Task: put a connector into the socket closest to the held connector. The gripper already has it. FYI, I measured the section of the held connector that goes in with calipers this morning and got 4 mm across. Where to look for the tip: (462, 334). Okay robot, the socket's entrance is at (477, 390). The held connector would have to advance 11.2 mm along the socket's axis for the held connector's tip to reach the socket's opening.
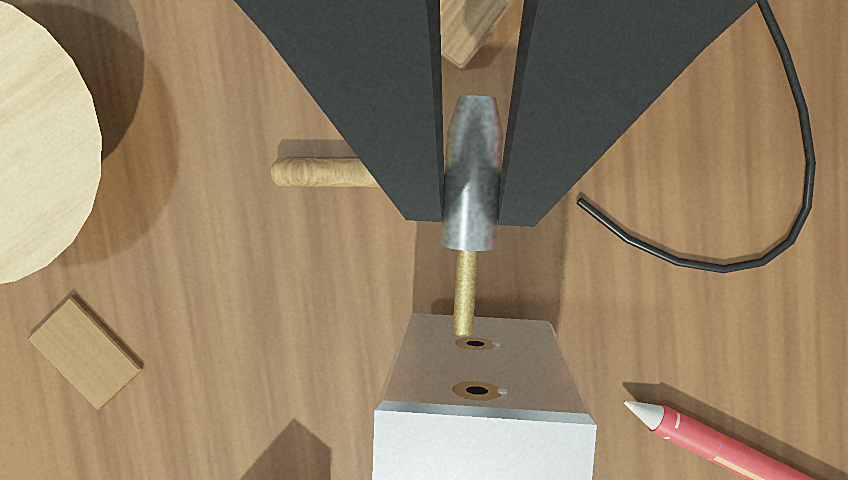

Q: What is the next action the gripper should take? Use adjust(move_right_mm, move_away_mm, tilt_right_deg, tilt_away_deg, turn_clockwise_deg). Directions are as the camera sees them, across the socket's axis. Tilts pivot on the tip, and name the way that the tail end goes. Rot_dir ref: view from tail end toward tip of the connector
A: adjust(3.5, -0.7, -1, 0, 0)

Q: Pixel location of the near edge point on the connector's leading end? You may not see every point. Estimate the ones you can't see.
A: (462, 336)

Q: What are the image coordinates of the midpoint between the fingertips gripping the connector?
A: (470, 205)

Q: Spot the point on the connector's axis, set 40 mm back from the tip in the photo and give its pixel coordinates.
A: (475, 132)

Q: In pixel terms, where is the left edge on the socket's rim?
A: (465, 389)

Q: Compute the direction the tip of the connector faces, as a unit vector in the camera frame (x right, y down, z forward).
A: [-0.05, 0.99, 0.15]

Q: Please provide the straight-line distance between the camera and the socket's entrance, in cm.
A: 13.6 cm

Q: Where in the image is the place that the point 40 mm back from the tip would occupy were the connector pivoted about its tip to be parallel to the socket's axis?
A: (473, 132)

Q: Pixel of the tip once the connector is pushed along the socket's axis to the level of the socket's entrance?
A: (459, 388)
